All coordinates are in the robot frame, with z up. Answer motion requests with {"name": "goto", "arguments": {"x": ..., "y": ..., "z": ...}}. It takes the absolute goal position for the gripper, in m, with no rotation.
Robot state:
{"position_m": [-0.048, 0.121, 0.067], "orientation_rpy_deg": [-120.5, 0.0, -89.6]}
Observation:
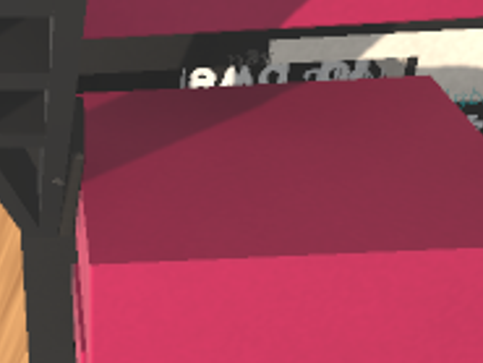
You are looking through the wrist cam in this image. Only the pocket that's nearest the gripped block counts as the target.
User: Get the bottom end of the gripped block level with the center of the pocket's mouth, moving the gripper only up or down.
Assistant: {"name": "goto", "arguments": {"x": -0.048, "y": 0.121, "z": 0.063}}
